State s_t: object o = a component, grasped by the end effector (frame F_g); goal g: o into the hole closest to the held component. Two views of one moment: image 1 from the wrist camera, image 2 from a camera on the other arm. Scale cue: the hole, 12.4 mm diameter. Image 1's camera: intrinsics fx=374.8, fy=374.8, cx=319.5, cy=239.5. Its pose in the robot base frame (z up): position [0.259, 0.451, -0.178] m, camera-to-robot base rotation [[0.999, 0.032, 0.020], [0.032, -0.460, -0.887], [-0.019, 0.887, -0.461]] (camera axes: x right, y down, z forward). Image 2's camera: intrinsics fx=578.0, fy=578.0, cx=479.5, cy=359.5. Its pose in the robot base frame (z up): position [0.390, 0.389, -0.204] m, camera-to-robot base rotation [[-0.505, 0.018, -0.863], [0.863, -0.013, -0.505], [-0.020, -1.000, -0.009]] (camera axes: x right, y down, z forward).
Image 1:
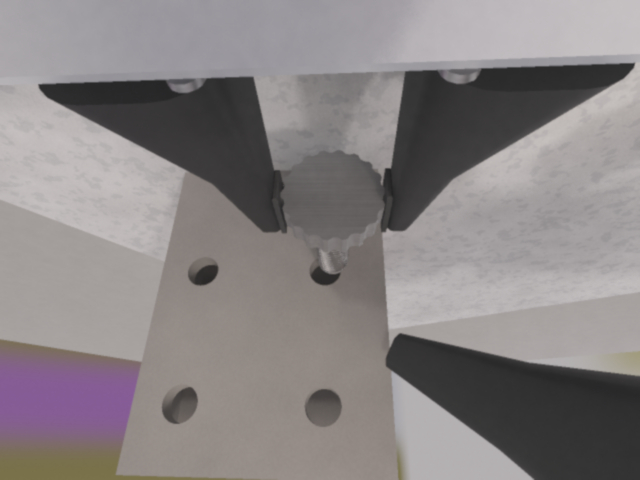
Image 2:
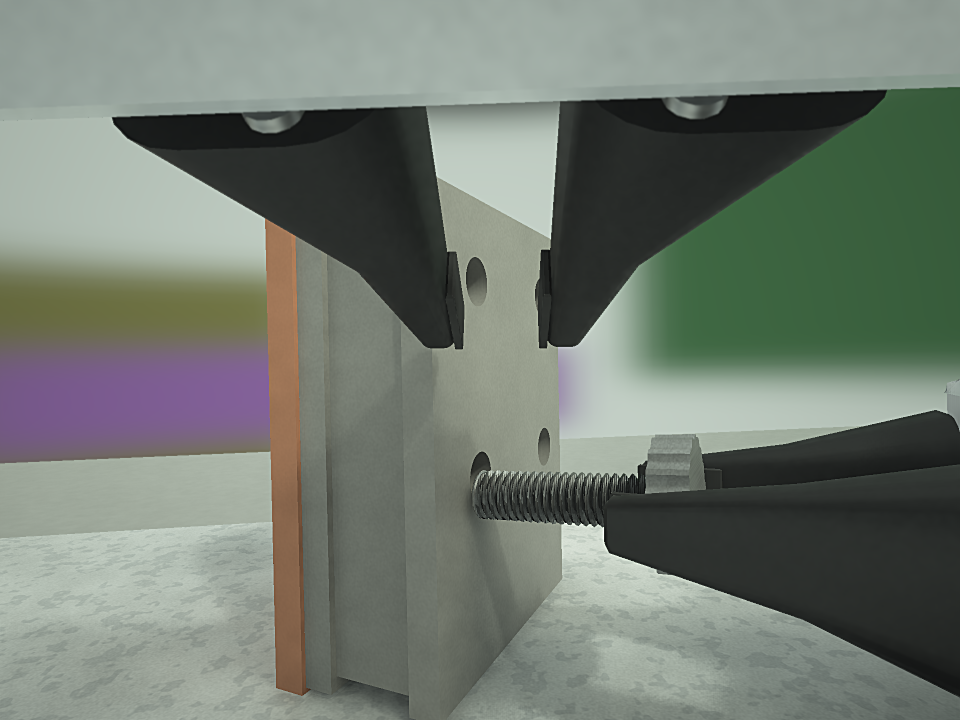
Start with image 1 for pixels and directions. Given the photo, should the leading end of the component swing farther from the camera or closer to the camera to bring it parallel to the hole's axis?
Closer

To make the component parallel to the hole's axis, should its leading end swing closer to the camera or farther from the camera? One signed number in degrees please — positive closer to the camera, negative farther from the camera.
3

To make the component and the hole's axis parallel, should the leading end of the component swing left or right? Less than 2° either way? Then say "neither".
neither

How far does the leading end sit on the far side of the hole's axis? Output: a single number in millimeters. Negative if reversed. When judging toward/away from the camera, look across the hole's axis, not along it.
3.4

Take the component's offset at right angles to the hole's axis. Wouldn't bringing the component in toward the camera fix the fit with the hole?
Yes

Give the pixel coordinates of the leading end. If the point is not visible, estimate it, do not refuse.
x=333, y=260

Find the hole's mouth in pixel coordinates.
x=325, y=270

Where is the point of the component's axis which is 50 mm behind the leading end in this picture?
x=332, y=193

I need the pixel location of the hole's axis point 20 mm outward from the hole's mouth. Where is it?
x=322, y=248

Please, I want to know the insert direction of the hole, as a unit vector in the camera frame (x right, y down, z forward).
[0.06, 0.46, 0.89]

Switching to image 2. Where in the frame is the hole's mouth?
x=480, y=476

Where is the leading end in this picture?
x=481, y=494

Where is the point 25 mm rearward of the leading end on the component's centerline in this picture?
x=580, y=498

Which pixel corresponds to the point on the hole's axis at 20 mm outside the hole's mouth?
x=557, y=482

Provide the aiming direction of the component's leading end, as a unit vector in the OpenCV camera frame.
[-0.89, 0.06, 0.45]

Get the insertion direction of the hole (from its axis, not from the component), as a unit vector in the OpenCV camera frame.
[-0.90, 0.01, 0.43]

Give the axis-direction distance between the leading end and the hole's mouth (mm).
1.7 mm

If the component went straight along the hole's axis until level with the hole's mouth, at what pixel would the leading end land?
x=475, y=493

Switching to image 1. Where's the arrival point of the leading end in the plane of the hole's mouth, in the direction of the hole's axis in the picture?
x=333, y=262

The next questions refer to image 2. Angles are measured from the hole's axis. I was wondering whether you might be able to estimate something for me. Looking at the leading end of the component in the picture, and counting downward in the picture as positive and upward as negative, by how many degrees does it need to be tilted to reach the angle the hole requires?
-2°

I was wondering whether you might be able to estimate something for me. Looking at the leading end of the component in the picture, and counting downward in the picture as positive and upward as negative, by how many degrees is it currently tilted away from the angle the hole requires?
+2°
